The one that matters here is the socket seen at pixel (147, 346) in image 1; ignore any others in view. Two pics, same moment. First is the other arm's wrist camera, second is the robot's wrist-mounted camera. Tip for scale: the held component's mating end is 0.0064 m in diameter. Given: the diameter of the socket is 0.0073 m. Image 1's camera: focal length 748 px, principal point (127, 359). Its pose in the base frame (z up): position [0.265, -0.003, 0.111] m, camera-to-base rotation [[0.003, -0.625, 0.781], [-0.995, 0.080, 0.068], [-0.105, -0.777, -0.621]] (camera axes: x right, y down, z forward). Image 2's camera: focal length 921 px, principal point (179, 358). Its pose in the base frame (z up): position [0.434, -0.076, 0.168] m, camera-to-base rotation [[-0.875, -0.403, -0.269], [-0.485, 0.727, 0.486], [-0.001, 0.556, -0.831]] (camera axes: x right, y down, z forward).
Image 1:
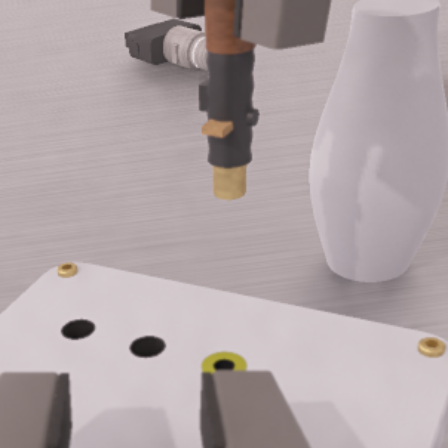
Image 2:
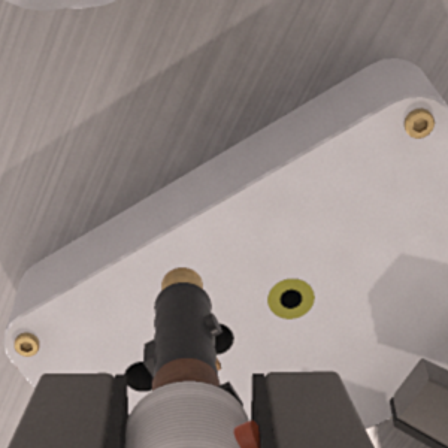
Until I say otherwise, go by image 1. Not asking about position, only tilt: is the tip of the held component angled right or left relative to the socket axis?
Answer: Left

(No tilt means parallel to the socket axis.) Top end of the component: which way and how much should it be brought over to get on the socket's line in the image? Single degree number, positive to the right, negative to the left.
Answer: -2°

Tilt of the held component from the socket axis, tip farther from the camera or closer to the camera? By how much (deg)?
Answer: 0°

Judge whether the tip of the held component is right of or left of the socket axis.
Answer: Right

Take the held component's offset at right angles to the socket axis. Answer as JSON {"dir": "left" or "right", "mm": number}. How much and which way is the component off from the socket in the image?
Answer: {"dir": "right", "mm": 18.0}

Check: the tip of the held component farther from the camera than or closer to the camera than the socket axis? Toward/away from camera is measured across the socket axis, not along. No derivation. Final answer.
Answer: Farther
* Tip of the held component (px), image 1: (229, 192)
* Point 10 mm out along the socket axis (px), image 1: (143, 305)
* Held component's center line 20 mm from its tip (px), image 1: (230, 91)
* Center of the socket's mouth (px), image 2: (214, 339)
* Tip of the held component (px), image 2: (182, 284)
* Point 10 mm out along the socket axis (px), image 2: (216, 368)
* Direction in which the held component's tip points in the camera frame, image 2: [-0.02, -0.54, 0.84]
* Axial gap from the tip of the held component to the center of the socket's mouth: 23.0 mm
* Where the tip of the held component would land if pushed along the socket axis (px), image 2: (181, 220)
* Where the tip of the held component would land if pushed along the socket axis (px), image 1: (231, 290)
